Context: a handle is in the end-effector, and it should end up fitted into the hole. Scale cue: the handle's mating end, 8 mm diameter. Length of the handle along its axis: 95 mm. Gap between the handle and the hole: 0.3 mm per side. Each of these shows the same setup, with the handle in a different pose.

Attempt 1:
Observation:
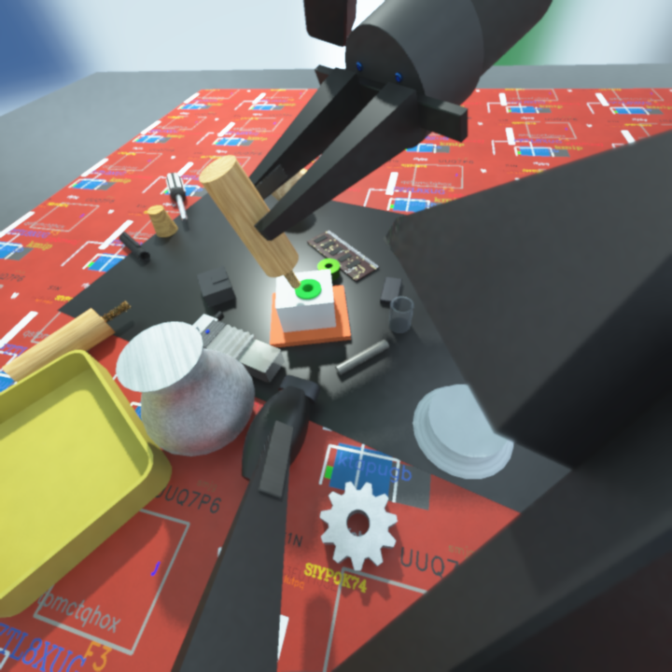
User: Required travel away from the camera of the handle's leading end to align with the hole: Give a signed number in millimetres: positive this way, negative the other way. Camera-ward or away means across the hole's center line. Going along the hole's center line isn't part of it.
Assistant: 4.6
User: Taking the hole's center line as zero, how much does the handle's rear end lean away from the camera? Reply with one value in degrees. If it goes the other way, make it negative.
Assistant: 0
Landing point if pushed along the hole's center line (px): (298, 293)

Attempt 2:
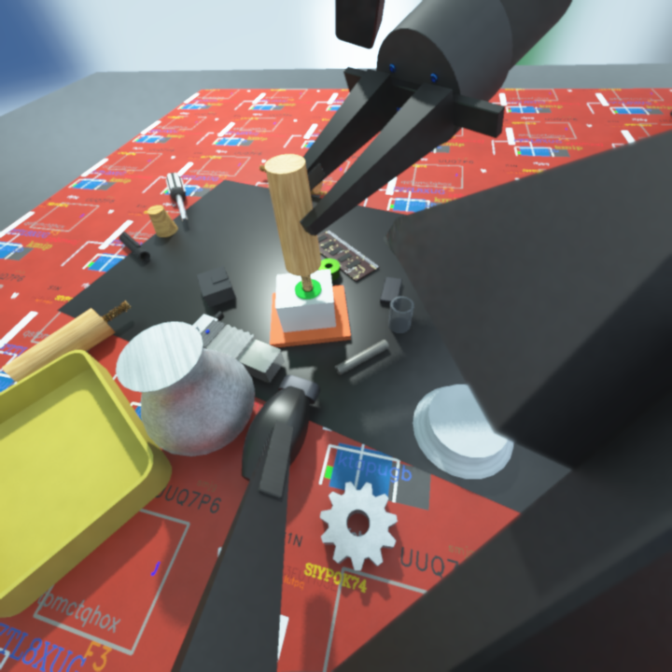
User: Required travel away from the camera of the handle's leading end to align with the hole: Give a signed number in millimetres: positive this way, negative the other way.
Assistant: 0.0
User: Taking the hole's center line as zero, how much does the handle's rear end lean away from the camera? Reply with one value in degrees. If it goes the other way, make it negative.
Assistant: 0
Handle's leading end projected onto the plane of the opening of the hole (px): (307, 287)
